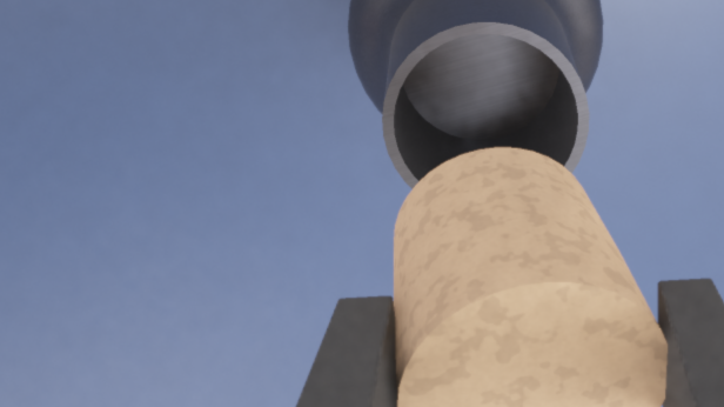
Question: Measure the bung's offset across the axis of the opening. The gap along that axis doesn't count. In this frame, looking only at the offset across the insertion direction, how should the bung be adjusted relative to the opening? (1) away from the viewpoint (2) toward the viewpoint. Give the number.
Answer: 2
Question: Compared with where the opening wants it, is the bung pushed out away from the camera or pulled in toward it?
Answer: Pushed out
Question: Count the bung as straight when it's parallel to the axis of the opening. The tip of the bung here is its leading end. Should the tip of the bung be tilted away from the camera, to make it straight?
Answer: Yes
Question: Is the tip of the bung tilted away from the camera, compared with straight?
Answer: No
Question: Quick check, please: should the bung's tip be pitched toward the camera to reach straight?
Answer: No
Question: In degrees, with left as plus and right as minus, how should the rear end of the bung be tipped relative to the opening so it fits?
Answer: +5.5°
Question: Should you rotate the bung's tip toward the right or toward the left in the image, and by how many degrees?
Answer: Toward the right, 5.5°
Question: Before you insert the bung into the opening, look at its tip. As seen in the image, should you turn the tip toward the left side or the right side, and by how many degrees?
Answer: The right side, 5.5 degrees
